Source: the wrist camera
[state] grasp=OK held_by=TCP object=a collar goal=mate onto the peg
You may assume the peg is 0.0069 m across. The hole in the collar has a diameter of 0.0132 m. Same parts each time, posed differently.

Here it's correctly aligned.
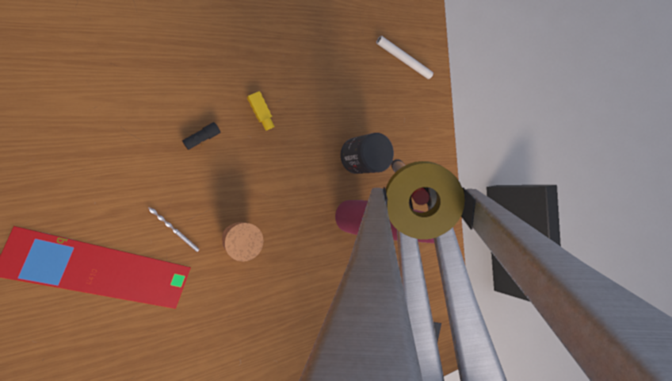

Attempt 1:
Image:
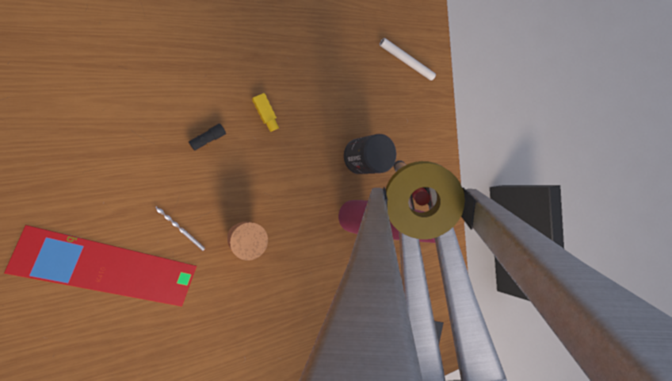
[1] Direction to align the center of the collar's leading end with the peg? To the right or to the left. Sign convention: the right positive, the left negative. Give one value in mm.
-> 1.3

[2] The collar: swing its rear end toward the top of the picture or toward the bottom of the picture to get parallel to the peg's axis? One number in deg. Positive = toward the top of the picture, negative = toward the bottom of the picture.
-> 0.0

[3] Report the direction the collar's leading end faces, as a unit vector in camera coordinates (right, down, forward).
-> [0.07, -0.21, 0.97]

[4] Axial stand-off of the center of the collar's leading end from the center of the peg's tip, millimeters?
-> 5.0 mm

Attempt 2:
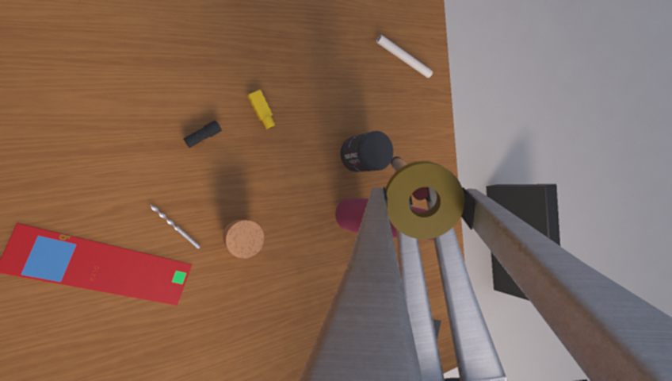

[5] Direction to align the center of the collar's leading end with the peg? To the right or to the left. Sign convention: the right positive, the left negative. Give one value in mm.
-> 0.0

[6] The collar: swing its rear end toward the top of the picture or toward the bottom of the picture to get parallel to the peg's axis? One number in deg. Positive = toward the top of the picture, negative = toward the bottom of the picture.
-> 0.0

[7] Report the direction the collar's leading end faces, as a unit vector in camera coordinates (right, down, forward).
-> [0.06, -0.21, 0.97]

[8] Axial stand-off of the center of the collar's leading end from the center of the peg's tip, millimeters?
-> 3.1 mm

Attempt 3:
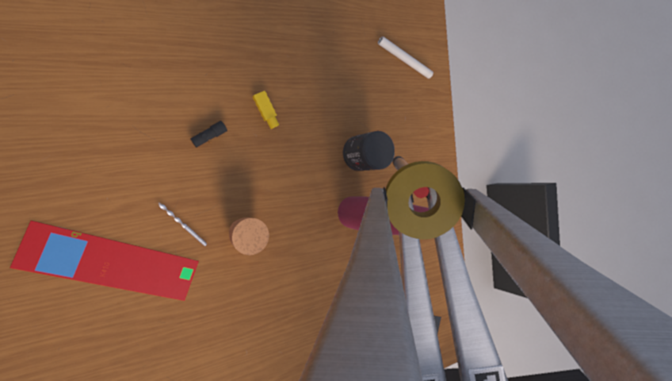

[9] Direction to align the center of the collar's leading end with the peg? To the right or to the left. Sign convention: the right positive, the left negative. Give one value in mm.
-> 1.9

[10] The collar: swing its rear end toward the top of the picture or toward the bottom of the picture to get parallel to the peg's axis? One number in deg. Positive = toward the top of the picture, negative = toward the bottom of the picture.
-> 0.3

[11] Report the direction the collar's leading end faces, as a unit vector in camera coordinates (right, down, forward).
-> [0.07, -0.22, 0.97]

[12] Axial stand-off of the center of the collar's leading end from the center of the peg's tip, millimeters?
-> 12.0 mm
